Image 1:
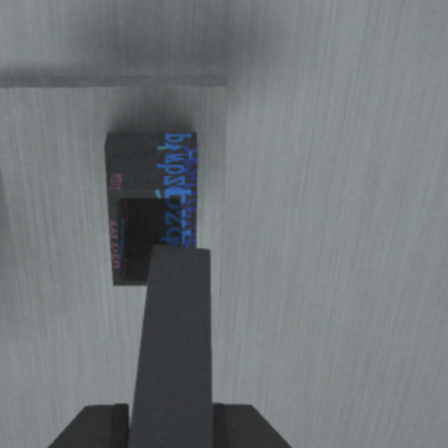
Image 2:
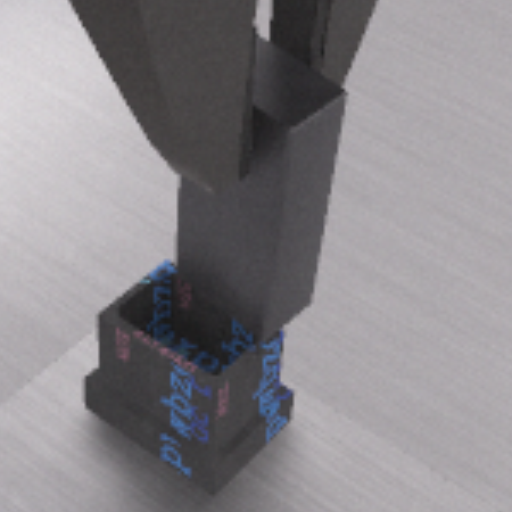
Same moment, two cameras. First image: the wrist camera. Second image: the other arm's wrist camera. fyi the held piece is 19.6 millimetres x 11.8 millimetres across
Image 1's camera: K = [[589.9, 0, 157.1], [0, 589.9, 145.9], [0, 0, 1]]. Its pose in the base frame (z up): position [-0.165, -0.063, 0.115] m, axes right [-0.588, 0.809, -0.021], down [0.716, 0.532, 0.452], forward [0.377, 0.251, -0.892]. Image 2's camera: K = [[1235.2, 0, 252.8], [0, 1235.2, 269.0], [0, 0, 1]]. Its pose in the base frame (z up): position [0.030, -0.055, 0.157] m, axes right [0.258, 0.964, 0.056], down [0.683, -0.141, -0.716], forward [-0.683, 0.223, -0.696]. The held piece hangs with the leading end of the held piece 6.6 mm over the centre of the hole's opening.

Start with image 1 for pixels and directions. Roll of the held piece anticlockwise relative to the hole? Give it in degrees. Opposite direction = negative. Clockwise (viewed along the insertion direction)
-4

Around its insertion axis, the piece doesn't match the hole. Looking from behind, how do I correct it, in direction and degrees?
Counter-clockwise by 4°

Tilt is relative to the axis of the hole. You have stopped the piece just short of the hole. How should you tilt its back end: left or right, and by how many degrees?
Right, 3°

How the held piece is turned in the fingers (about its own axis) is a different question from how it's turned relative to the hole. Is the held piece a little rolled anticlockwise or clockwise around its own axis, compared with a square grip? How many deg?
clockwise, 4°

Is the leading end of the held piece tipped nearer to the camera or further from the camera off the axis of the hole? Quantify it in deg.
nearer, 4°

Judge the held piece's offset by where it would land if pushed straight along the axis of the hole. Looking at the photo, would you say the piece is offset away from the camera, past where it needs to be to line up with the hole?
Yes

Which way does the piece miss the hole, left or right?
right

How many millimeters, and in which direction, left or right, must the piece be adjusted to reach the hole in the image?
6.0 mm, left

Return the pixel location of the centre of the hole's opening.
[150, 241]

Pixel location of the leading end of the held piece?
[178, 281]

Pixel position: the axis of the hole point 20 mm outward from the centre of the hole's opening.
[146, 306]

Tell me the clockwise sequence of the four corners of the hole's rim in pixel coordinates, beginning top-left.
[115, 198], [182, 197], [182, 280], [120, 280]

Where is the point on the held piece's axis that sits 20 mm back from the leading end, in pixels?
[173, 360]

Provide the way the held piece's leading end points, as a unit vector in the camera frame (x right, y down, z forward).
[0.07, -0.51, 0.86]

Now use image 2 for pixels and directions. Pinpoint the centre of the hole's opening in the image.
[190, 320]

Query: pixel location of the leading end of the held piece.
[242, 288]

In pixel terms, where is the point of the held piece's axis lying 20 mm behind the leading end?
[252, 199]

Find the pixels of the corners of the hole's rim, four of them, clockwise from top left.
[112, 312], [168, 267], [269, 329], [215, 378]

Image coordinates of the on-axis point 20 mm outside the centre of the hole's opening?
[193, 228]

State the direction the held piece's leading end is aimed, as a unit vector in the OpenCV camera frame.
[-0.07, 0.66, 0.75]

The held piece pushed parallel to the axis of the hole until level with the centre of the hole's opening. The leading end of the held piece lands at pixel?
[240, 317]

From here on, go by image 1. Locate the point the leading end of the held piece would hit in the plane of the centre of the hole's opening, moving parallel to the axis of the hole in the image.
[177, 262]
